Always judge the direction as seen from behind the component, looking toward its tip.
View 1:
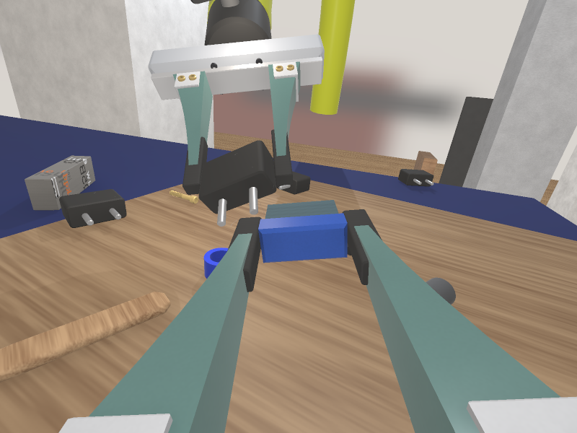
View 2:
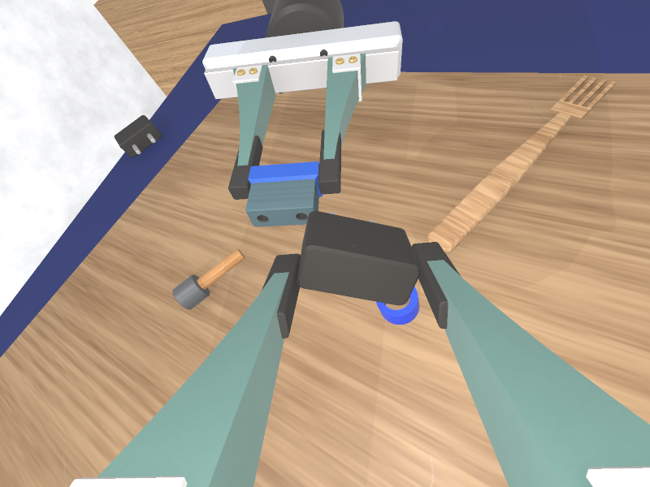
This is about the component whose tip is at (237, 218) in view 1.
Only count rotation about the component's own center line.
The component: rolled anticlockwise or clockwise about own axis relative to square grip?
Clockwise
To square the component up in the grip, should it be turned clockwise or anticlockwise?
Anticlockwise
